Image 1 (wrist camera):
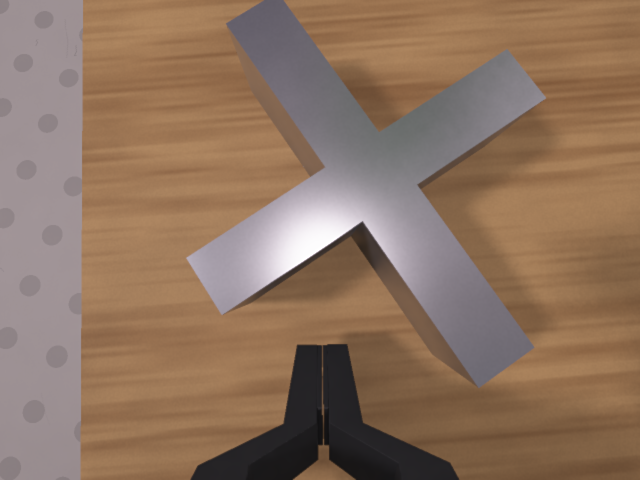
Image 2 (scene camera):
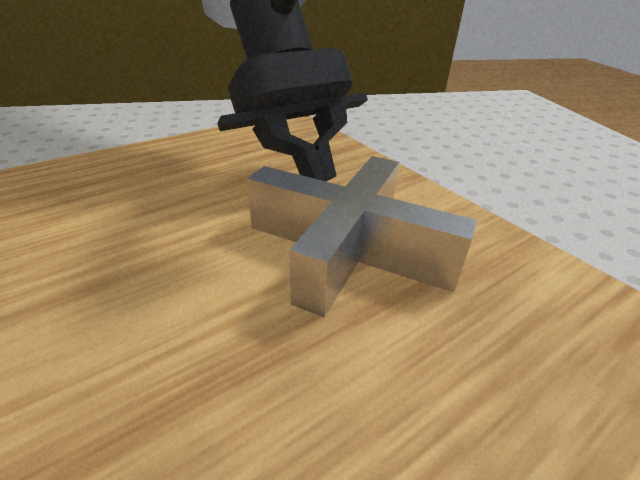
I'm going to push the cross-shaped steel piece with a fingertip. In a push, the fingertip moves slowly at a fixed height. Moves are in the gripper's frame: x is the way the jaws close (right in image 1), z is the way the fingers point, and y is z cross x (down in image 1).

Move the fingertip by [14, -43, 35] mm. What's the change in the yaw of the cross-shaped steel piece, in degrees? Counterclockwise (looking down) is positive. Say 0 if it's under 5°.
0

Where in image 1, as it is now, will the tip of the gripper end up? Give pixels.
[362, 195]

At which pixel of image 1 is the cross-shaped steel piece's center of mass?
[362, 192]
